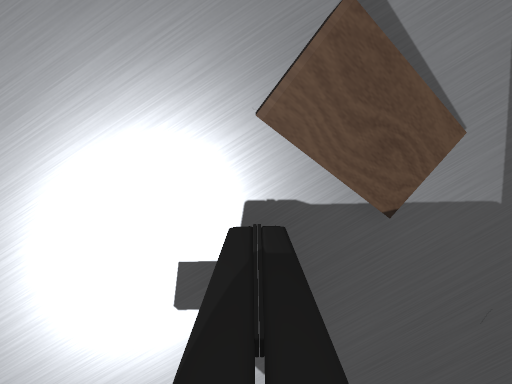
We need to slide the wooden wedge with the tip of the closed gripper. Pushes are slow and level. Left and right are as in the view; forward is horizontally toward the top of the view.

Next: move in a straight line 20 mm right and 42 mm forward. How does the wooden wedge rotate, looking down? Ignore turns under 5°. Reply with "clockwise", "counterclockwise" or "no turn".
clockwise

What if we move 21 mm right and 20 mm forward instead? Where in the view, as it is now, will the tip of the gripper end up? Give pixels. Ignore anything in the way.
[329, 172]
